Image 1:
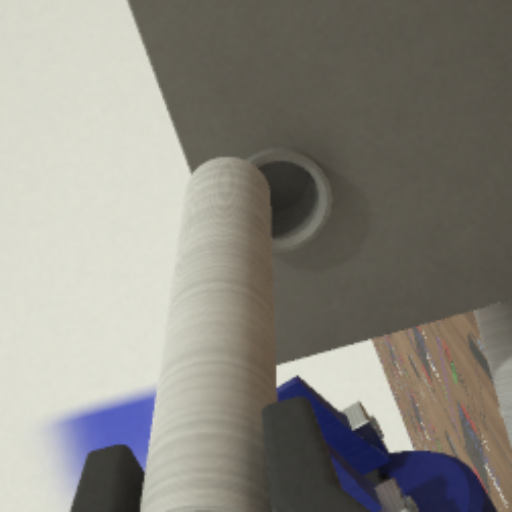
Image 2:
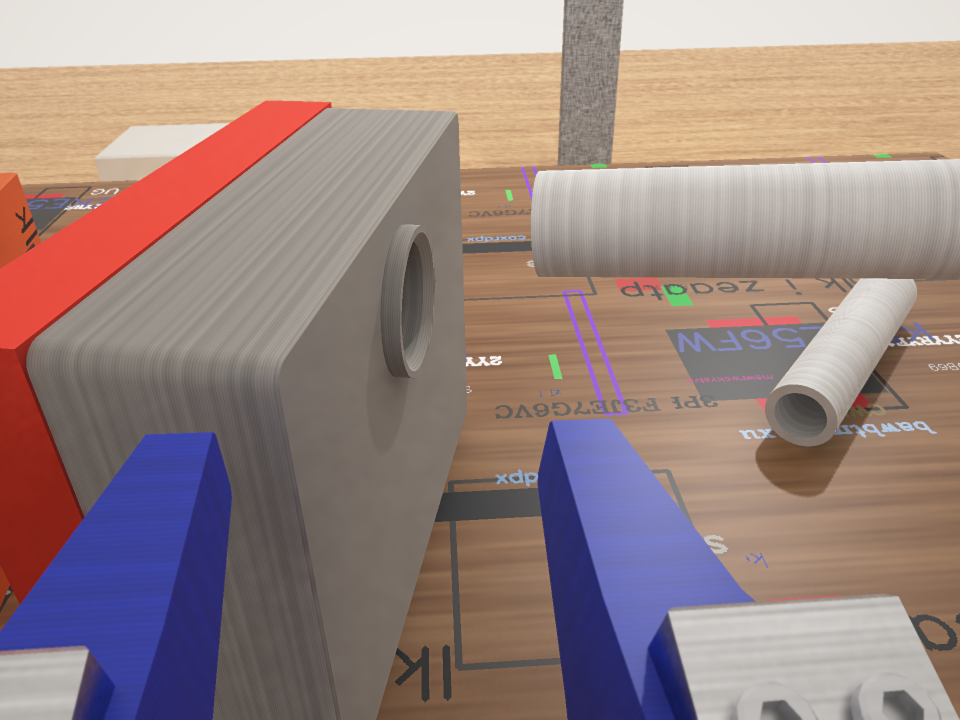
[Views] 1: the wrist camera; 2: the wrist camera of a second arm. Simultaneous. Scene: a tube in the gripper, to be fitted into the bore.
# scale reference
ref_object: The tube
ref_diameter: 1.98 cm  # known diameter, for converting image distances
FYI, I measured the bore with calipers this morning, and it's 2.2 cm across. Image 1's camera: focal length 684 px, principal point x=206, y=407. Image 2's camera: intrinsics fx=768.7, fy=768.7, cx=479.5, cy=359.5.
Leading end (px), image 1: x=227, y=198
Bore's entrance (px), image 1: x=278, y=205
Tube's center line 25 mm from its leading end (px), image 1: x=224, y=259
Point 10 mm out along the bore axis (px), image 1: x=282, y=222
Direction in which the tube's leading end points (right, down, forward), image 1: [0.05, -0.72, 0.70]
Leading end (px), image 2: x=540, y=224
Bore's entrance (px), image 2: x=419, y=302
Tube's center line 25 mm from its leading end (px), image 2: x=676, y=223
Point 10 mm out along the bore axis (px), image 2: x=472, y=305
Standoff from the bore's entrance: 20.6 mm
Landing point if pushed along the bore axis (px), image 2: x=433, y=219
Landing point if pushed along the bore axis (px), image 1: x=224, y=163

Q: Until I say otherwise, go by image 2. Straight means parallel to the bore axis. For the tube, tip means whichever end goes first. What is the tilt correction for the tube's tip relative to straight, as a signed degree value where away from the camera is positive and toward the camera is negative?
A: -5°

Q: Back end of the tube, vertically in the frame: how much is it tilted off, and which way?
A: 3°, up

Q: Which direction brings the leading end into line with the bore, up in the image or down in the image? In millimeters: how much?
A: 15.6 mm down

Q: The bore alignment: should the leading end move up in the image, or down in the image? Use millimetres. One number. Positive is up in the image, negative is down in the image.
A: -15.6

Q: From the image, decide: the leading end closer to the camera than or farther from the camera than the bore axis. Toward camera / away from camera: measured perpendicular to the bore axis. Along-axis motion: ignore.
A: Farther
